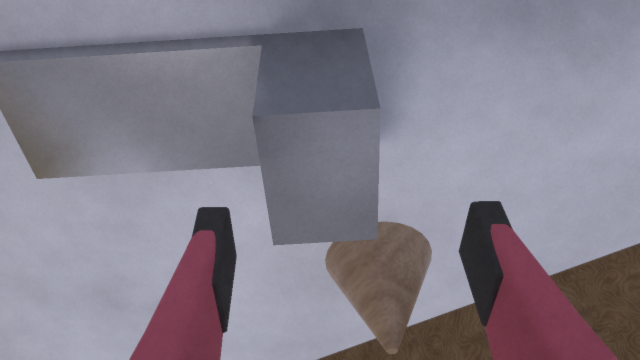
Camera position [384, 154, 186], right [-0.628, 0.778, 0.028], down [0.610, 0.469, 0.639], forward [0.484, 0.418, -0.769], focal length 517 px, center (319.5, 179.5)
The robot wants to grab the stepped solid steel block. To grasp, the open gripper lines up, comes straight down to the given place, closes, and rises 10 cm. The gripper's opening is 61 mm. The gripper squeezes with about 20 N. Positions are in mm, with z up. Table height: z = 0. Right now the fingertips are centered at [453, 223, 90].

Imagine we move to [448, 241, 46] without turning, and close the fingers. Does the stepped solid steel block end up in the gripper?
No

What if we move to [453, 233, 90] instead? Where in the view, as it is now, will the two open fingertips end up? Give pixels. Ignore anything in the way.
[264, 248] and [487, 243]

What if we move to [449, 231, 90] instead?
[265, 236] and [493, 231]

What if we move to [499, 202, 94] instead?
[79, 302] and [295, 296]
